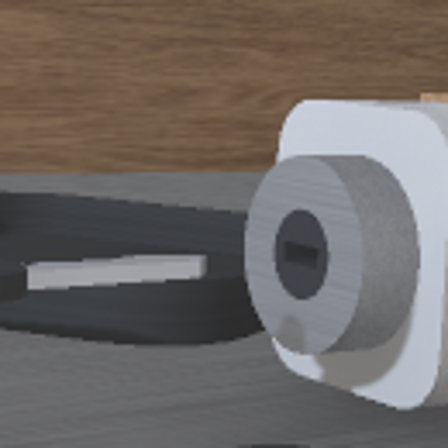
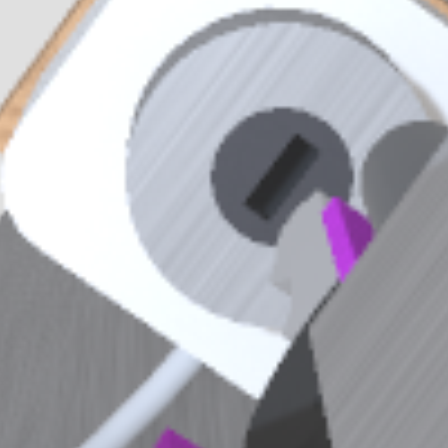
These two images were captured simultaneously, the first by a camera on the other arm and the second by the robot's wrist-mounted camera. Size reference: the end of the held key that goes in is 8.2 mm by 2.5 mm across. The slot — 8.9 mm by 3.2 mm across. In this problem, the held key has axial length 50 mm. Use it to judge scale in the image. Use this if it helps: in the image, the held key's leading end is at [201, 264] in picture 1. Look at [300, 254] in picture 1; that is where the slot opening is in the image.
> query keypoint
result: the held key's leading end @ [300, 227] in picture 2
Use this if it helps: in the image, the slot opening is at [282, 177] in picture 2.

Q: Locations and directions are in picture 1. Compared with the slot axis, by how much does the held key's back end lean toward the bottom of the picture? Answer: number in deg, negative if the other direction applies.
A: +1
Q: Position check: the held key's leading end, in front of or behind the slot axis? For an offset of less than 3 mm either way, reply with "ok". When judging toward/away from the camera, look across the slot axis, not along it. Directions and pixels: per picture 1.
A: ok
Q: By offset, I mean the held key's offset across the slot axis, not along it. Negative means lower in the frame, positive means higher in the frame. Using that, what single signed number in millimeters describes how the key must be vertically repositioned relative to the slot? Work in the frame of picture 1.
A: +0.8 mm
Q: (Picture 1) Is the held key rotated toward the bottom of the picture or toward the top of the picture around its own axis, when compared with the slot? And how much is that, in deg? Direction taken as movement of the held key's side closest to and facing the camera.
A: Up, 1 deg
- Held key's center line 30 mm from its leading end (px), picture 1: [19, 276]
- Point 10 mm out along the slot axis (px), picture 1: [248, 257]
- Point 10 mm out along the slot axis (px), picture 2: [287, 200]
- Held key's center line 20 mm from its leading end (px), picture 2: [318, 289]
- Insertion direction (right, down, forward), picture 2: [-0.04, -0.17, 0.98]
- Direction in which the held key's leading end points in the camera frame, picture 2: [-0.06, -0.18, 0.98]
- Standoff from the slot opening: 18.5 mm
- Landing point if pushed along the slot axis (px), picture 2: [288, 182]
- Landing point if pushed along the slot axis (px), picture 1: [300, 259]
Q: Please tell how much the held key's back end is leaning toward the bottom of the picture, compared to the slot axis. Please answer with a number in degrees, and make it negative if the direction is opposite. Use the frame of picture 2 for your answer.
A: 0
